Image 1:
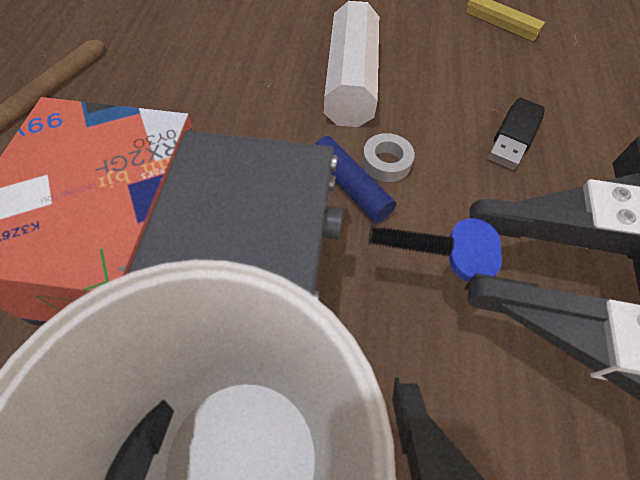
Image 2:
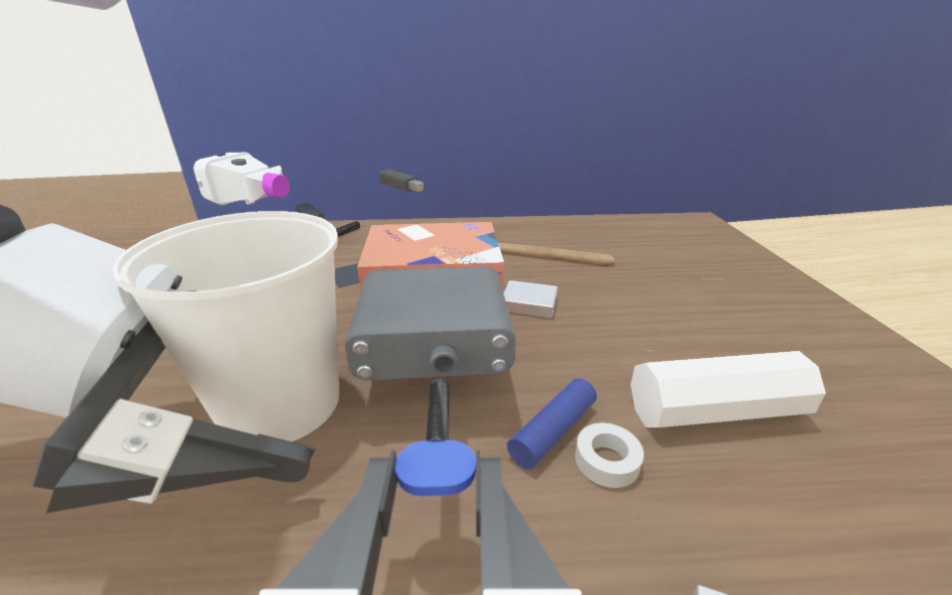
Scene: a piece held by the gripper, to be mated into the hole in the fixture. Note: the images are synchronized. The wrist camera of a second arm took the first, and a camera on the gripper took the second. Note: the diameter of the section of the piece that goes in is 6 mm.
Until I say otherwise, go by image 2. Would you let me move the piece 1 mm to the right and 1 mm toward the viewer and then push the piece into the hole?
No. Swing the piece's tail end 2.2° to the right, pivoting on its tip. Then make that move, and guide it straight in.

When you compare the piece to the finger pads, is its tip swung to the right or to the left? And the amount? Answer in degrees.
2.4° left
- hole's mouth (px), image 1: [341, 224]
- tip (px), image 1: [369, 234]
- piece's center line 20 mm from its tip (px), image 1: [438, 245]
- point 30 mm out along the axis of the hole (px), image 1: [444, 237]
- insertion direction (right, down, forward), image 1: [-0.99, -0.12, 0.04]
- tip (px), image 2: [439, 385]
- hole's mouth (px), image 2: [444, 364]
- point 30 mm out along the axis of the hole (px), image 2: [446, 436]
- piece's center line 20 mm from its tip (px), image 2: [437, 435]
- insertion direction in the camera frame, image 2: [-0.08, -0.50, 0.86]
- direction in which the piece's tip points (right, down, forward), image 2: [-0.04, -0.49, 0.87]
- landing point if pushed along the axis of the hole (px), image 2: [439, 368]
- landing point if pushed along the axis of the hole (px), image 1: [340, 231]

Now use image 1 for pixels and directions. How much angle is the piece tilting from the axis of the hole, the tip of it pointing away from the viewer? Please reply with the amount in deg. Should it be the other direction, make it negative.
1.8

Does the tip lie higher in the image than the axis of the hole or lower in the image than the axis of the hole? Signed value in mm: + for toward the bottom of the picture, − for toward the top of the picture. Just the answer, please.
2

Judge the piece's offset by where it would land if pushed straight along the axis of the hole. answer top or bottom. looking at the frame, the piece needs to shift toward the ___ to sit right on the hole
top
